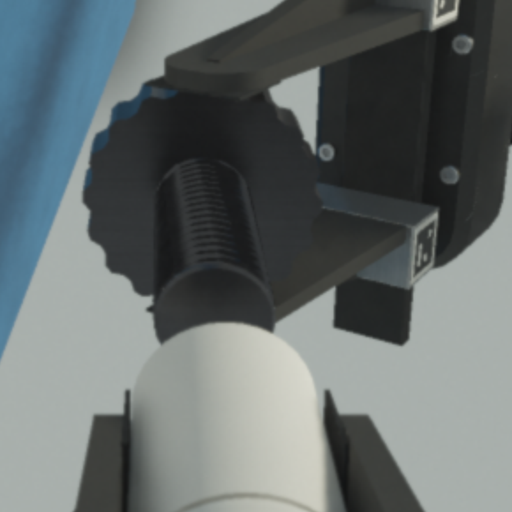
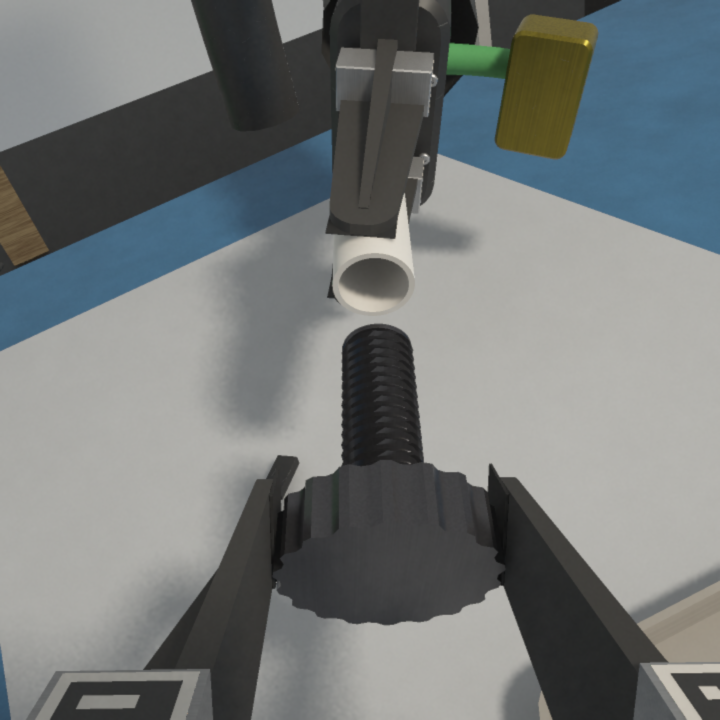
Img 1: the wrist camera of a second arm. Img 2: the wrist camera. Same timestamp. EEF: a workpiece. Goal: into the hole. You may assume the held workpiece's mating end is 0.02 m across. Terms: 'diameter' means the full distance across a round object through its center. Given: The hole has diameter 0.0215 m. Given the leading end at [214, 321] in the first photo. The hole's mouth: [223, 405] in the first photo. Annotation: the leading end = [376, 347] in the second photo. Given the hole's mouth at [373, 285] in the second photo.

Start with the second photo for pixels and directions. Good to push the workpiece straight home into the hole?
Yes. It's lined up and straight, so slide it straight in.
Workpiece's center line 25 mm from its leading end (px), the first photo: [208, 259]
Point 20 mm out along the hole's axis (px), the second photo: [376, 332]
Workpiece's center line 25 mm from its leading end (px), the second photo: [380, 418]
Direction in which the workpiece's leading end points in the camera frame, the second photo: [-0.02, -0.73, 0.68]
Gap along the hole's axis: 26.0 mm
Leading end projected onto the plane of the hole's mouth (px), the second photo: [373, 285]
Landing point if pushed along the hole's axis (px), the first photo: [223, 405]
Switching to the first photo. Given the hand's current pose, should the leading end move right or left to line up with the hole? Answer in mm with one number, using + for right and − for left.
0.0
